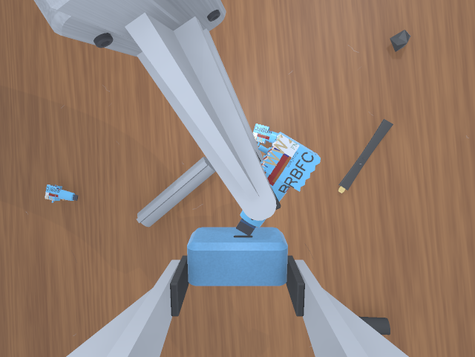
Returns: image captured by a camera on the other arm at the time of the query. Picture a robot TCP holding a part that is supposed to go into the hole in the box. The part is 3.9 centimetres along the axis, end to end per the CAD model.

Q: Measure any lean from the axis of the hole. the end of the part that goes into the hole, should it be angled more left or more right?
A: right

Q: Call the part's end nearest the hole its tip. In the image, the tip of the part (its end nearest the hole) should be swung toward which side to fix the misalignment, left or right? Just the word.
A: right

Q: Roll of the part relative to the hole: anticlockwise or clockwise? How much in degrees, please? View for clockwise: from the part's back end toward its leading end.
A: Can't tell exactly from this view: somewhere between 23° clockwise and 6° anticlockwise. A closer look or another angle would help.

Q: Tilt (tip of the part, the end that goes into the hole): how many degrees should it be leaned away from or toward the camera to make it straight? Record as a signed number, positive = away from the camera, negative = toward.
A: -8°

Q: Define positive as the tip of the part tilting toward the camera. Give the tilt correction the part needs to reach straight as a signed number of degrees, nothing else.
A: 8

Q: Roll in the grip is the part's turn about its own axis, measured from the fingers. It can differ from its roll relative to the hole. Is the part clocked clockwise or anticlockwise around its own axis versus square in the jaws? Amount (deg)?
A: Unclear from this view: probably between 15° clockwise and 14° anticlockwise. A closer look or another angle would help.

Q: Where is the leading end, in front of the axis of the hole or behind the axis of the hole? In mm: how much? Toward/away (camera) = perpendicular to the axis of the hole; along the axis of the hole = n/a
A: 0 mm

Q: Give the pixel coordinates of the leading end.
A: [242, 231]

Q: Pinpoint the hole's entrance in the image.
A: [243, 236]

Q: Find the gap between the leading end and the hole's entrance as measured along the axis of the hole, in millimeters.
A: 2

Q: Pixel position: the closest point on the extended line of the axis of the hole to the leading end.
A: [243, 231]

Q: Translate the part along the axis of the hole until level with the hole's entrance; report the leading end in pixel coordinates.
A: [242, 236]

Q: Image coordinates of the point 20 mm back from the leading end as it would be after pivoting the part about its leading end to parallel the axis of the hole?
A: [243, 180]
